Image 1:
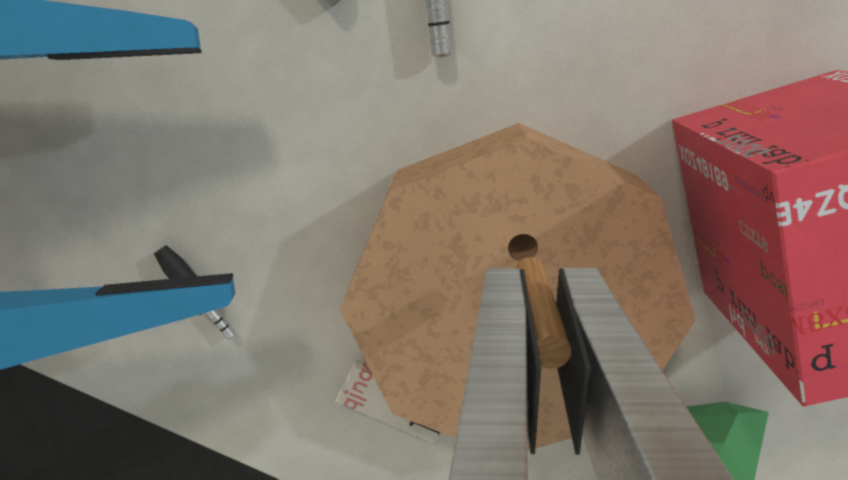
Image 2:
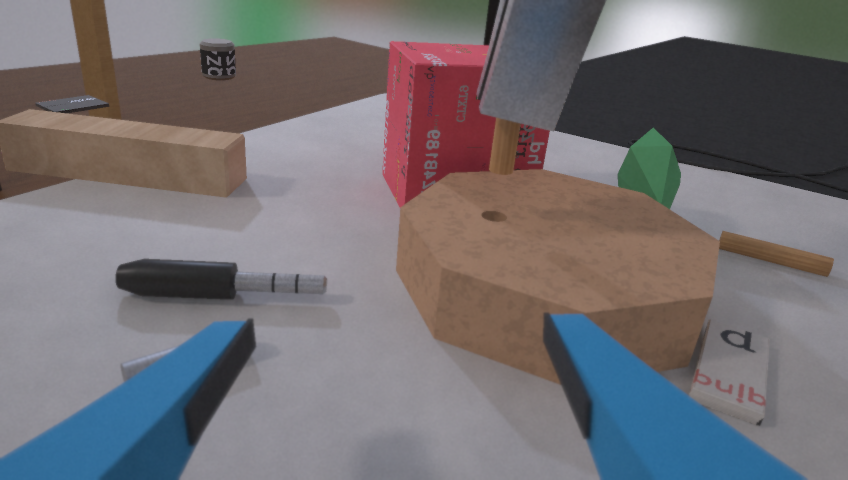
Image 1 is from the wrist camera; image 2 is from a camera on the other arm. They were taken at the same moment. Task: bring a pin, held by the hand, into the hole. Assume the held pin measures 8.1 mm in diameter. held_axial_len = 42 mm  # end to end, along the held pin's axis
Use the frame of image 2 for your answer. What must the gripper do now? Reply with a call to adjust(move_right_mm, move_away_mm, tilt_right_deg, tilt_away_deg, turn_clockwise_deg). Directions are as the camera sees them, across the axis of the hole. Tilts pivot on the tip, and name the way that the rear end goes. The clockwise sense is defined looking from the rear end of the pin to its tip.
adjust(0.0, -0.1, 0, 0, 0)
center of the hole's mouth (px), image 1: (522, 247)
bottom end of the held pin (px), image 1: (529, 270)
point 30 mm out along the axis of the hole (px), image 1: (534, 291)
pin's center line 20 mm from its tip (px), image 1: (538, 304)
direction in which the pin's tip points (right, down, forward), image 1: [0.05, -0.36, 0.93]
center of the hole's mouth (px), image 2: (494, 216)
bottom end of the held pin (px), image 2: (501, 170)
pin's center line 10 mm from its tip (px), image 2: (505, 142)
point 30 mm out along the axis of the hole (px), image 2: (506, 133)
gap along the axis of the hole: 17 mm
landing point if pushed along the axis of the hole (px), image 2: (494, 216)
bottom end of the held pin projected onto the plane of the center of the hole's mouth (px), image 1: (523, 247)
